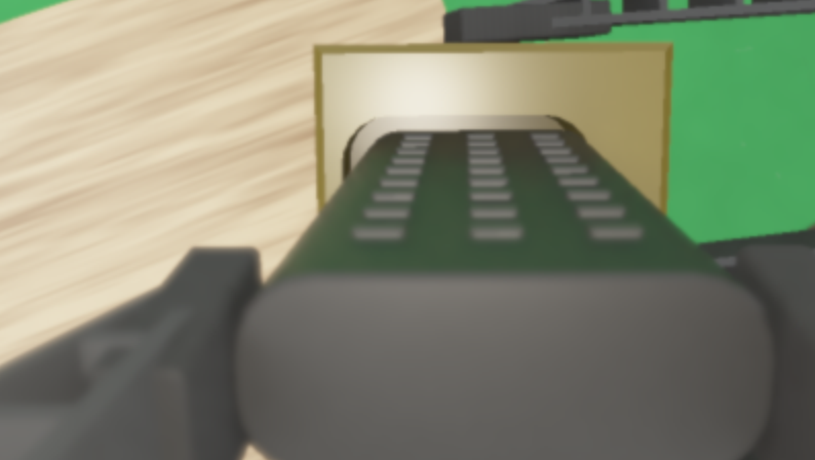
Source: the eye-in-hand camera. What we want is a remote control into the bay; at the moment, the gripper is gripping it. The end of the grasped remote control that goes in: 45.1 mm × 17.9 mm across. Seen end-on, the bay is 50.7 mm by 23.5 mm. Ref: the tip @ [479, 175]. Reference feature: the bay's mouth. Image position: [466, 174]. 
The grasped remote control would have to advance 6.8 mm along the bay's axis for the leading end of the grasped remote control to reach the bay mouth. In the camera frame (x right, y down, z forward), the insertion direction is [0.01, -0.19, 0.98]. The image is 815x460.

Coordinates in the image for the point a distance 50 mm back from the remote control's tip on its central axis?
[483, 217]
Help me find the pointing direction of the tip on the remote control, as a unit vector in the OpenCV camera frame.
[0.04, -0.26, 0.97]
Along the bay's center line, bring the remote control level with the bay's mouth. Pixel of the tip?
[477, 173]
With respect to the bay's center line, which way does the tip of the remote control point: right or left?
Right
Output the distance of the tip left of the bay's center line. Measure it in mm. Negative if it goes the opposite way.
-2
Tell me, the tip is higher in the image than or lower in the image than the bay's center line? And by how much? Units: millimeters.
0 mm
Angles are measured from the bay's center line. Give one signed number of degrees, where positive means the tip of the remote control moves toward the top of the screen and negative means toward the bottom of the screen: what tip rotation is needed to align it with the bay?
-3.6
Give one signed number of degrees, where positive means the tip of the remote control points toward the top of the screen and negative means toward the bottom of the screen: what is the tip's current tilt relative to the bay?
3.6
